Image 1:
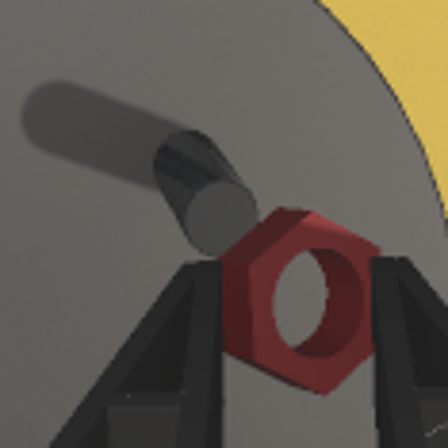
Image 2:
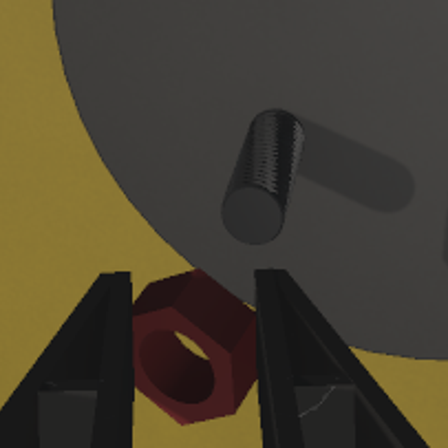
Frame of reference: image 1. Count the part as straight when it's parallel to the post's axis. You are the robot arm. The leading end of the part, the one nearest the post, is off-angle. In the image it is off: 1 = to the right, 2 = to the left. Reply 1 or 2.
2
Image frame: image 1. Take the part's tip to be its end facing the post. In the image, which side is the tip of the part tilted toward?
Left
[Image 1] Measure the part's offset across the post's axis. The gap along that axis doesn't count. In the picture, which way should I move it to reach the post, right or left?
left
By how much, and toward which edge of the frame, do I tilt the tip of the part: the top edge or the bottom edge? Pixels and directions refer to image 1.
10° toward the top edge
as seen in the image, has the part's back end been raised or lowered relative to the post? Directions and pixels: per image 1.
it's been raised.
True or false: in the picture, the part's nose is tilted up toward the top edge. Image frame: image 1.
False
